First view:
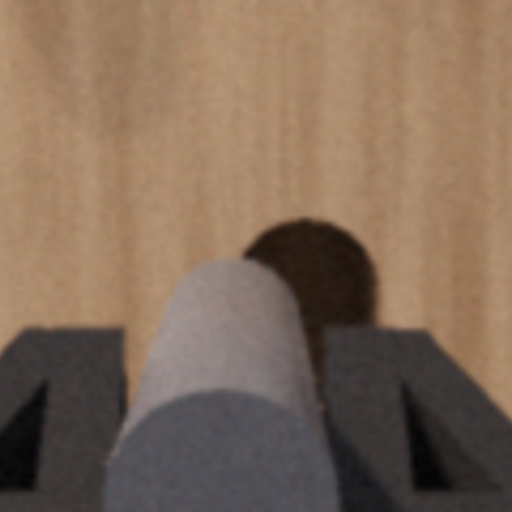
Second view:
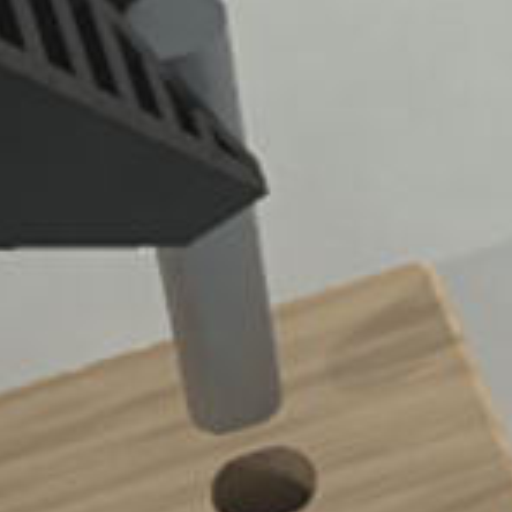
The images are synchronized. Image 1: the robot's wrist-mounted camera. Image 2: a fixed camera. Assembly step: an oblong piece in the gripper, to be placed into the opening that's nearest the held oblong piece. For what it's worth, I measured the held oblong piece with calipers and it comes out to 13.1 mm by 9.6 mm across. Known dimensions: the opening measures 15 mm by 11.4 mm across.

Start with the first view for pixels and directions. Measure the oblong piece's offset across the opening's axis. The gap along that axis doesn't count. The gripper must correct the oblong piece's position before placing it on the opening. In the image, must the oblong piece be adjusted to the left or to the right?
To the right
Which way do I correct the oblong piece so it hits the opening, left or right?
right
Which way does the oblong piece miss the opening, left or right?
left
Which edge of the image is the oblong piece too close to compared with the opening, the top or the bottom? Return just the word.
bottom
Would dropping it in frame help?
No
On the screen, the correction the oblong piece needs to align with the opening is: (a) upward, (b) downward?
(a) upward
